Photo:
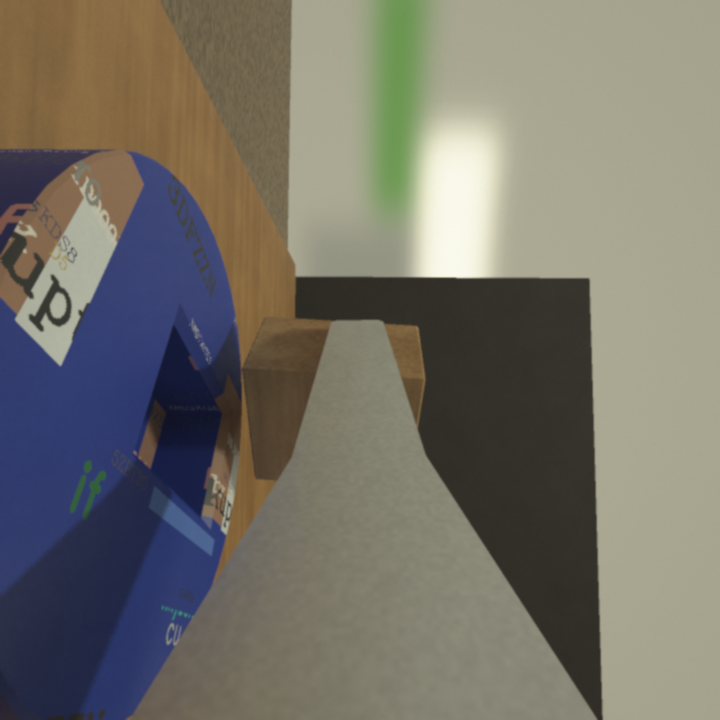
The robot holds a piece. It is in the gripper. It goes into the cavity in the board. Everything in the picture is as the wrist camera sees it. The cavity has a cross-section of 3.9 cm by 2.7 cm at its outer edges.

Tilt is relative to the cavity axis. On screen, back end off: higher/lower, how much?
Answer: Lower, 3°

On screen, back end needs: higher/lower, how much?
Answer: Higher, 3°

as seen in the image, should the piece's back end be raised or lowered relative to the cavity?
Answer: it should be raised.

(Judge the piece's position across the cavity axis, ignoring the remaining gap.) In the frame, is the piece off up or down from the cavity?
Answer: up

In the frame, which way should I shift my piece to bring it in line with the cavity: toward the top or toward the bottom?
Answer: bottom

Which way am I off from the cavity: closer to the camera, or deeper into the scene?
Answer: Deeper into the scene.
